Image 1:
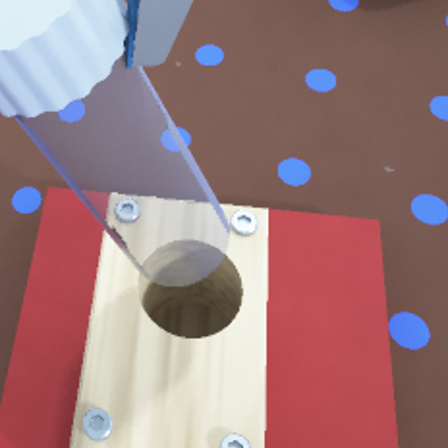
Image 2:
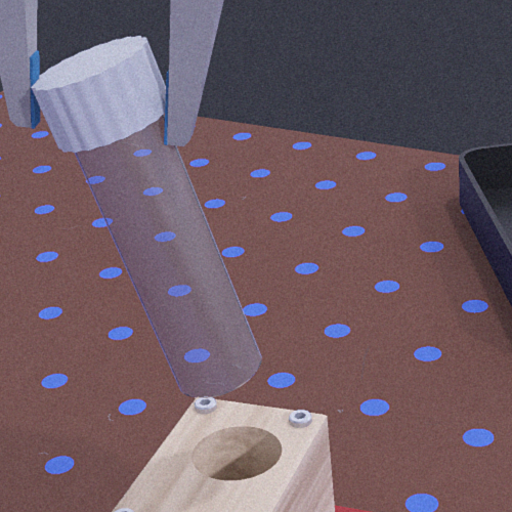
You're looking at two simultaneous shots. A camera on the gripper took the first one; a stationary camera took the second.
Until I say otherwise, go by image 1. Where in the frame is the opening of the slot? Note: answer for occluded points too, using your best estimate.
(189, 286)
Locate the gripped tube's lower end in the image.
(178, 237)
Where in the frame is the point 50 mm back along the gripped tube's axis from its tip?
(91, 109)
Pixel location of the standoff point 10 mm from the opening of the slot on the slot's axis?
(187, 267)
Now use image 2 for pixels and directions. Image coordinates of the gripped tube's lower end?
(221, 374)
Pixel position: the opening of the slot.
(236, 452)
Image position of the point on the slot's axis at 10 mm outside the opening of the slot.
(232, 421)
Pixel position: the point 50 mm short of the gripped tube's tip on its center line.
(147, 199)
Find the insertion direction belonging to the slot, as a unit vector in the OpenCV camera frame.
[0.12, 0.86, 0.50]
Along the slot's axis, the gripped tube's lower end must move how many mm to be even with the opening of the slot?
24.1 mm
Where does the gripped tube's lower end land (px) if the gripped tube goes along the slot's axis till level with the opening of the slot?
(232, 452)
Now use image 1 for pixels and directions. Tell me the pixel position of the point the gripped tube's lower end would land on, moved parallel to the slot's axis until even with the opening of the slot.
(183, 286)
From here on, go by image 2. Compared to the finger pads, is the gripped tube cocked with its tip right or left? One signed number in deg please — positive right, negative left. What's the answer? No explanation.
23.9
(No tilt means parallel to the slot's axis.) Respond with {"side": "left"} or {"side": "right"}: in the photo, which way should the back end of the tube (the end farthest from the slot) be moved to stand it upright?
{"side": "right"}
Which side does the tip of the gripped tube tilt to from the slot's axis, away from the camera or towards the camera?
Towards
